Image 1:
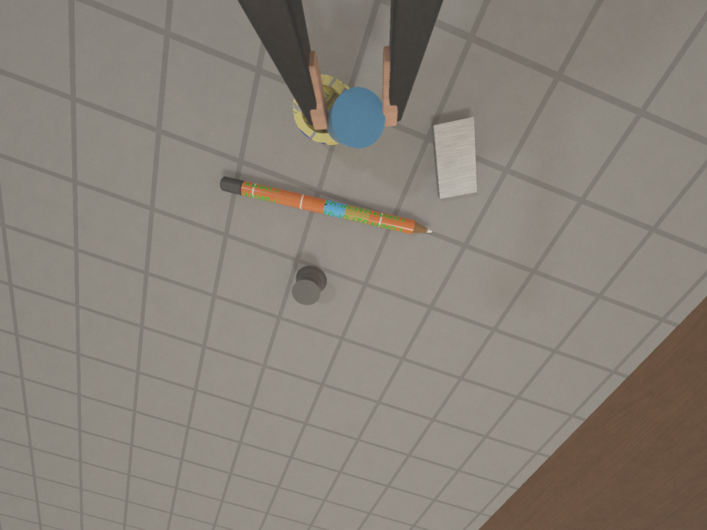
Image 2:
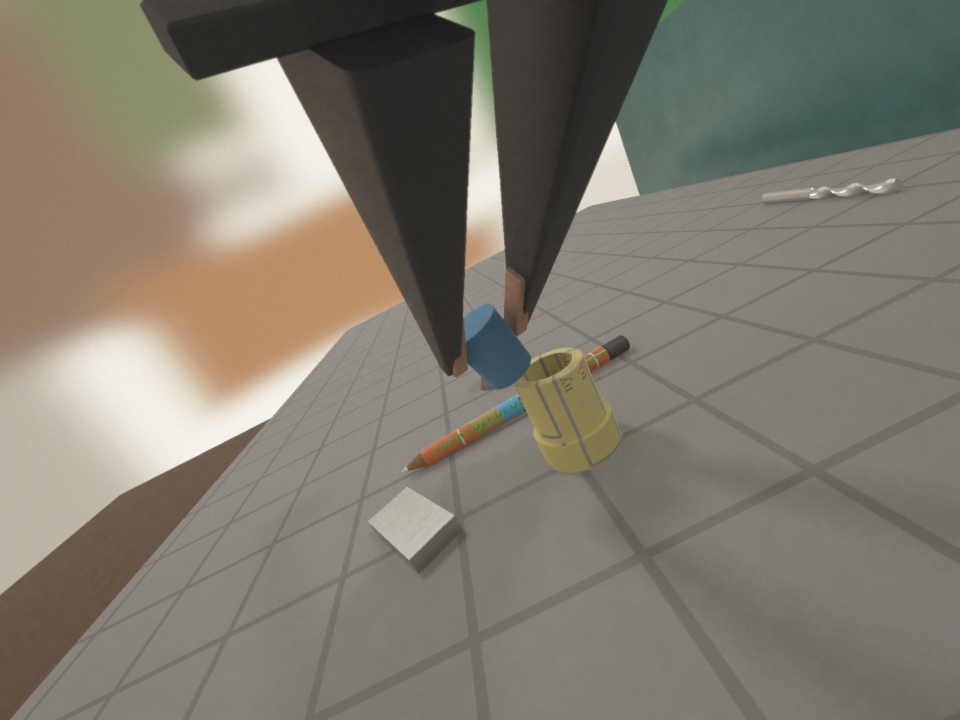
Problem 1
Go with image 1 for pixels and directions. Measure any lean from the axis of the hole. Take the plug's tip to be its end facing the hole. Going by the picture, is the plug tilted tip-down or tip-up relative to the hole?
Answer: tip-down

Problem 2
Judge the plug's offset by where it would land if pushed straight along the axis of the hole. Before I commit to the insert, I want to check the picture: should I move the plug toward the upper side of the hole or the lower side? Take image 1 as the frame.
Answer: Move it toward the upper side in the picture.

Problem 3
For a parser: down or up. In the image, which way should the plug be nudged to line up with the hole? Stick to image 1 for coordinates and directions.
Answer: up

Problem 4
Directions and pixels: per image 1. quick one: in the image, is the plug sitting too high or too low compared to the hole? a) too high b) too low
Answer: b

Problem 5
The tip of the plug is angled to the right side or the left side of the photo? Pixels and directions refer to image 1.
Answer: It is angled to the left side.

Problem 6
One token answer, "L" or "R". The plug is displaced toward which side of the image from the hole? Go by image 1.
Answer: R
